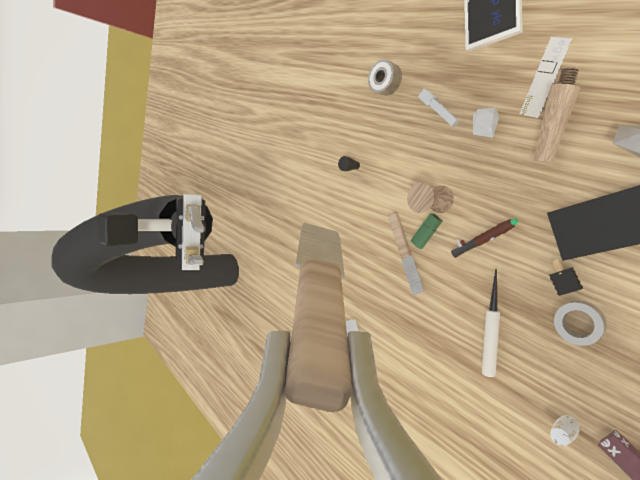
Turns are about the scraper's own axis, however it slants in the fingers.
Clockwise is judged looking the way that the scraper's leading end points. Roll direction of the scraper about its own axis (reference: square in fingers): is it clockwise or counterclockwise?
Clockwise
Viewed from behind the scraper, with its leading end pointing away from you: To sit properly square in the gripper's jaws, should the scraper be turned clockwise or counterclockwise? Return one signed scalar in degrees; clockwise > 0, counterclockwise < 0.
-16
